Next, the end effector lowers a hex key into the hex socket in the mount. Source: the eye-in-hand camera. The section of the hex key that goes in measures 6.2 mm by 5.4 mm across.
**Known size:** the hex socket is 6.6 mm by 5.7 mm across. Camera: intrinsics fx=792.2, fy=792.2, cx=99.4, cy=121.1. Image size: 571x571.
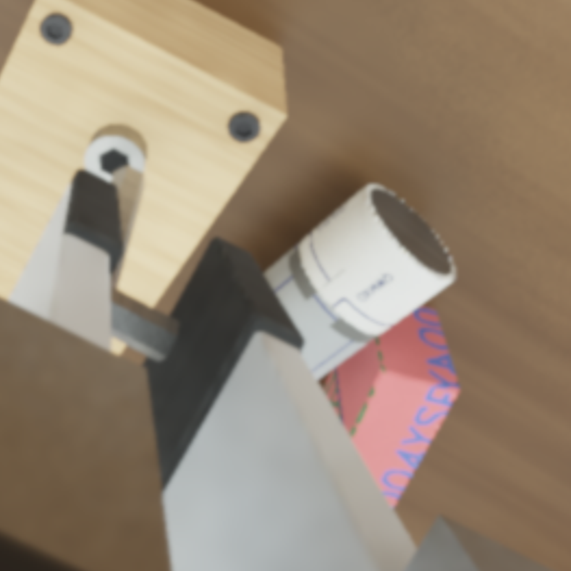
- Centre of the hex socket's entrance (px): [114, 163]
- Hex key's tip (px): [129, 179]
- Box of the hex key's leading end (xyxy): [114, 164, 144, 193]
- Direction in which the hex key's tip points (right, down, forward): [0.18, -0.42, 0.89]
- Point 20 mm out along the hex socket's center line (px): [95, 224]
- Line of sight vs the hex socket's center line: 31°
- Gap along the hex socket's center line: 6.6 mm
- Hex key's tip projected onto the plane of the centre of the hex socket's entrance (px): [134, 160]
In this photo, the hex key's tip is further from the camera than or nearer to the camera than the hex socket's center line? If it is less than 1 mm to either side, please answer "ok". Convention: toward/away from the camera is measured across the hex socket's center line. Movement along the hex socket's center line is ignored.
Nearer
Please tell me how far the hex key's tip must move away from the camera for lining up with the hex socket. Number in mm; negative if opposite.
1.7
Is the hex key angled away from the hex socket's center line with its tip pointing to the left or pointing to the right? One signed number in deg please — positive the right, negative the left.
1
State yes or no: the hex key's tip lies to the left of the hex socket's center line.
No
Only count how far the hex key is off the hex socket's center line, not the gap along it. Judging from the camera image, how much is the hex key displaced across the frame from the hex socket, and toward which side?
3.4 mm toward the right
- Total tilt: 2°
